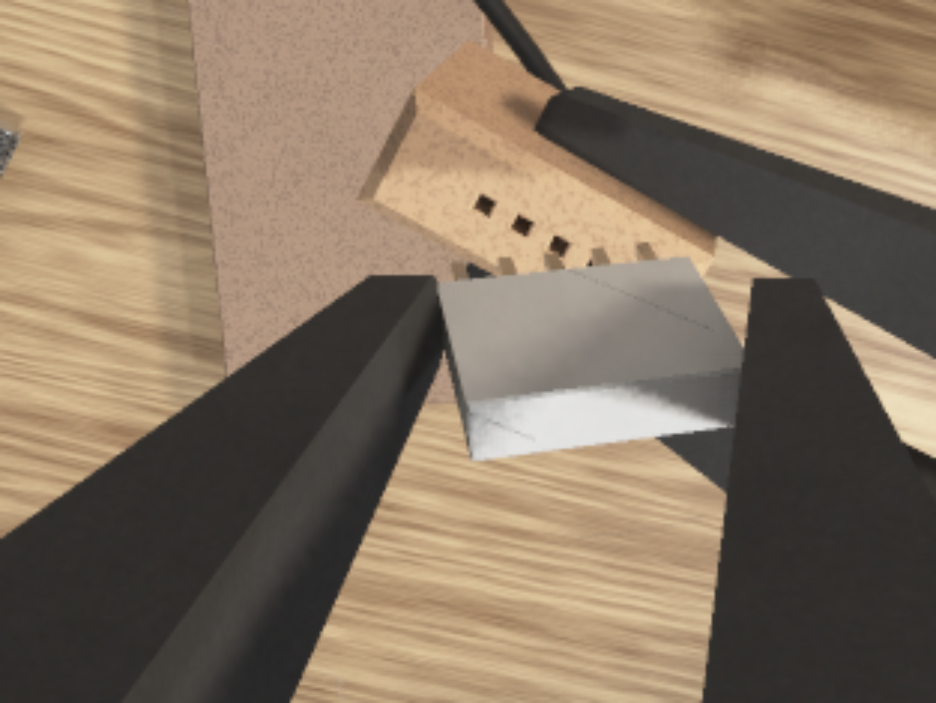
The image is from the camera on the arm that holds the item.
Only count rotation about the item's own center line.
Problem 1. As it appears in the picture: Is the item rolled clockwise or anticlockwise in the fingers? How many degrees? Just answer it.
1° clockwise
